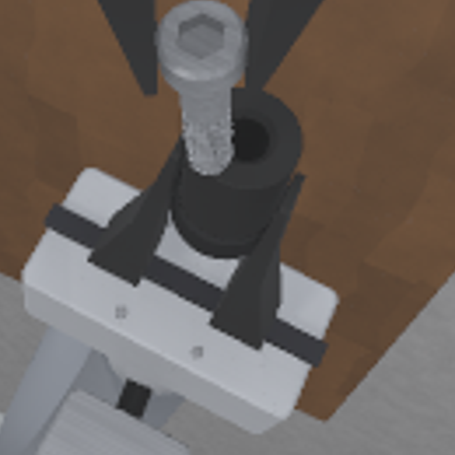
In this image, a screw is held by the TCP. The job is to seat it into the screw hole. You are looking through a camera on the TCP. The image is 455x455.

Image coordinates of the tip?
(209, 154)
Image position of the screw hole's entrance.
(246, 136)
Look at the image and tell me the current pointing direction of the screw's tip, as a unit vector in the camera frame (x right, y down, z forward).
[0.06, 0.41, 0.91]
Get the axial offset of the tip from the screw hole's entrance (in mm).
5.2 mm
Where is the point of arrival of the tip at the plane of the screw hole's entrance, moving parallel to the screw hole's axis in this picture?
(207, 162)
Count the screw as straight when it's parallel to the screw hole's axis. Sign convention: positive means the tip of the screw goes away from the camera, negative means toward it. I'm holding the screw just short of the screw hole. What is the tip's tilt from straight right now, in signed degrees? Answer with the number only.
5
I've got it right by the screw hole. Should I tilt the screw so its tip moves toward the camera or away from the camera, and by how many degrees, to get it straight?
Tip toward the camera, 5°
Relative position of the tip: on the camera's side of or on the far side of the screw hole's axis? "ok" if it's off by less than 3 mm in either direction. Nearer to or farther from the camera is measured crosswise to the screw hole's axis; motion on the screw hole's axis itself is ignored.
Camera's side
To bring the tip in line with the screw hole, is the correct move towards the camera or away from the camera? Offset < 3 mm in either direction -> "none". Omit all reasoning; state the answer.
Away
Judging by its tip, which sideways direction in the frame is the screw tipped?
Right
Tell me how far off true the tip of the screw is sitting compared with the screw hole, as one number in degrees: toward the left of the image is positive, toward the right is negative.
-6°
